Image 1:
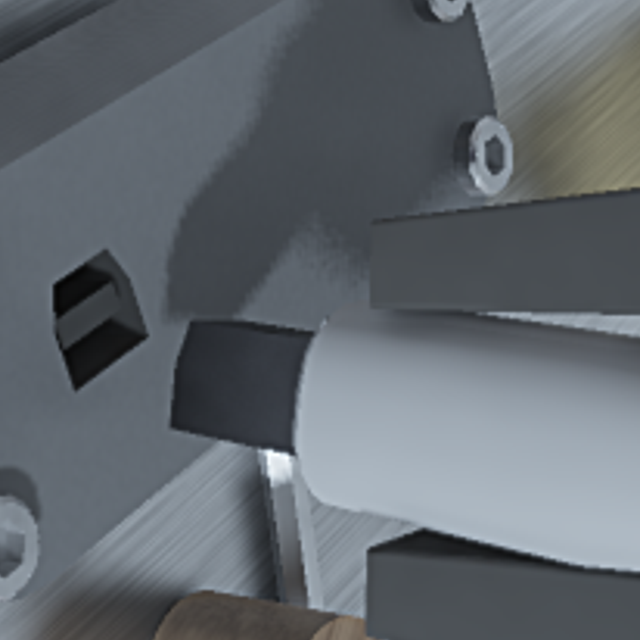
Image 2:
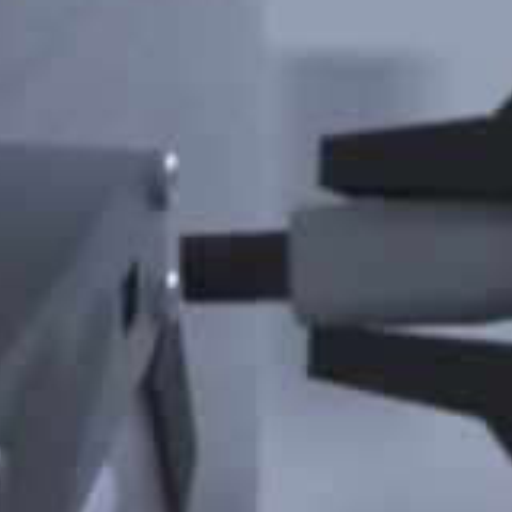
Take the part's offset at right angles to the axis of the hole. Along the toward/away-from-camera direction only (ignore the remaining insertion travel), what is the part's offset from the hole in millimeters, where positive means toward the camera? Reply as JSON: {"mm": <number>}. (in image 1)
{"mm": -4.1}
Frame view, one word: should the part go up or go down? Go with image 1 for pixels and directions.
up
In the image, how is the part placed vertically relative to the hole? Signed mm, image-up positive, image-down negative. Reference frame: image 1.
-3.5 mm
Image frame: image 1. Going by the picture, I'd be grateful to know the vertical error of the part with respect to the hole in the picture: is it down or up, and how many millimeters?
Down, 3.5 mm
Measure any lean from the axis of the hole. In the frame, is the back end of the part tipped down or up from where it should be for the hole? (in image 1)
down
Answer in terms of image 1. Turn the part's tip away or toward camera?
away
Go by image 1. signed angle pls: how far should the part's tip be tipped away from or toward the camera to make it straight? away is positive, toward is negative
+3°
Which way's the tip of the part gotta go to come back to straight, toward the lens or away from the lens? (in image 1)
Away
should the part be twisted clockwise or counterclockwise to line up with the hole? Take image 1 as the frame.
counterclockwise
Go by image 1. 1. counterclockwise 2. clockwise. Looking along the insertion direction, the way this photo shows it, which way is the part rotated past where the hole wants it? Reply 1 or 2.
2
